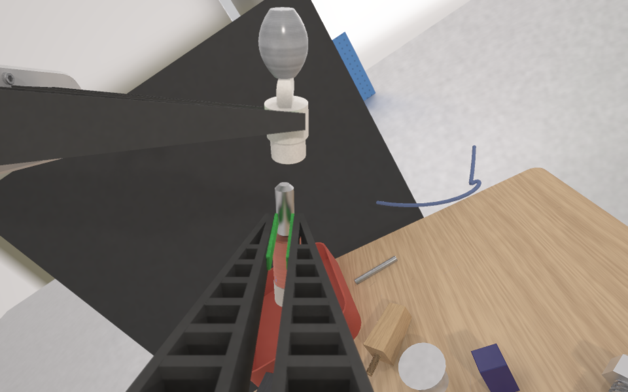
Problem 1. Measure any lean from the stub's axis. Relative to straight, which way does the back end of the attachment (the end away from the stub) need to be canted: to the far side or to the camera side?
Far side
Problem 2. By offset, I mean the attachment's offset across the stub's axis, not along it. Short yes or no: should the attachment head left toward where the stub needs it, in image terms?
Yes
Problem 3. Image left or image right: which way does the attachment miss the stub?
Image right
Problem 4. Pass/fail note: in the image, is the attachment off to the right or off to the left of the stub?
Off to the right
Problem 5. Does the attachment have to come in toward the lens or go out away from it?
in
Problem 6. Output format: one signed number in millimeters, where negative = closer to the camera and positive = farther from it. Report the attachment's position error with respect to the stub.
6.3
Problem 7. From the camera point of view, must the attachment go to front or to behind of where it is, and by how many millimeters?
To front, 6.3 mm
